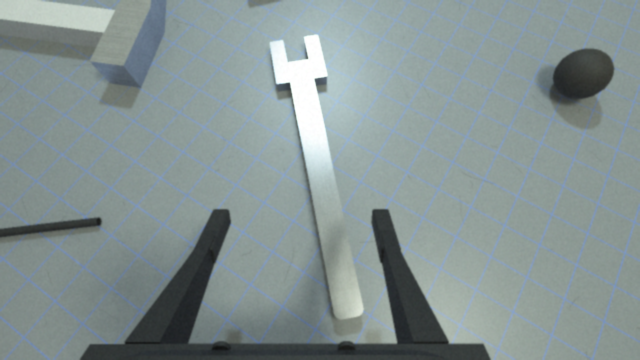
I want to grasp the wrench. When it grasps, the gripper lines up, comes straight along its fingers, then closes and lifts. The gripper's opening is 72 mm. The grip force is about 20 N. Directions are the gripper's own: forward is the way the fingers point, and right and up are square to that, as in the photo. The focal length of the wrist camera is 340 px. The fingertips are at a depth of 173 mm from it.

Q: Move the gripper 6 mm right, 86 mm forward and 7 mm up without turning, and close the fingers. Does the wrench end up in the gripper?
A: Yes

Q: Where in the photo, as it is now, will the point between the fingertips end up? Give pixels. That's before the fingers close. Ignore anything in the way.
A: (315, 139)

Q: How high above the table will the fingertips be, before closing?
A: 12 mm
